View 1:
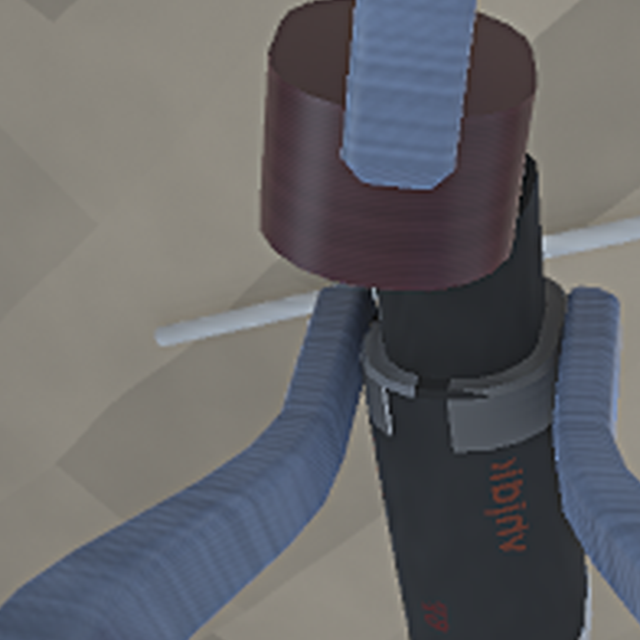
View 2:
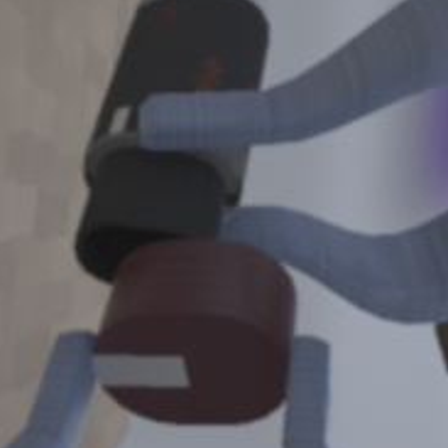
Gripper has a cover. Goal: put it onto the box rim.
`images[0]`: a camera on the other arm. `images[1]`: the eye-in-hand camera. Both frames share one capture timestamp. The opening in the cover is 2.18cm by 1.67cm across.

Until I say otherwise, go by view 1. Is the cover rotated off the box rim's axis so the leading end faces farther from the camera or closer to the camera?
Farther
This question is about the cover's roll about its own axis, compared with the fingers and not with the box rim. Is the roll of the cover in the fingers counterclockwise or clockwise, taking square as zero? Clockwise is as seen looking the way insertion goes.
Counterclockwise
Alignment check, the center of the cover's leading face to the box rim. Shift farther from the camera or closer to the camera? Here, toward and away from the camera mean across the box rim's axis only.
Farther
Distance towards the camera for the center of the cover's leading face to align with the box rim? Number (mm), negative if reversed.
-8.3
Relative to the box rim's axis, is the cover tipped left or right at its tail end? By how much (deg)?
Right, 11°
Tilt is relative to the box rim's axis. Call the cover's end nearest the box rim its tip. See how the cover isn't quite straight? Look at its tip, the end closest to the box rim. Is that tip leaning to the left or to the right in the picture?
Left
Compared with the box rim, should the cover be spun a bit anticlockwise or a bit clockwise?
clockwise
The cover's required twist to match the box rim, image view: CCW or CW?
CW
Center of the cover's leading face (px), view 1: (387, 210)
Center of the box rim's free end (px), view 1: (453, 186)
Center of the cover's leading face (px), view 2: (205, 297)
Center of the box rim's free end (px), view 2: (142, 260)
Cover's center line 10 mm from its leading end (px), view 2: (195, 347)
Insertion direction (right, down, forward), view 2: [0.06, -0.72, 0.69]
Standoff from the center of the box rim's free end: 2.2 mm
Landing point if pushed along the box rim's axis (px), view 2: (207, 285)
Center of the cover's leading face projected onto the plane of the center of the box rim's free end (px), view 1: (390, 233)
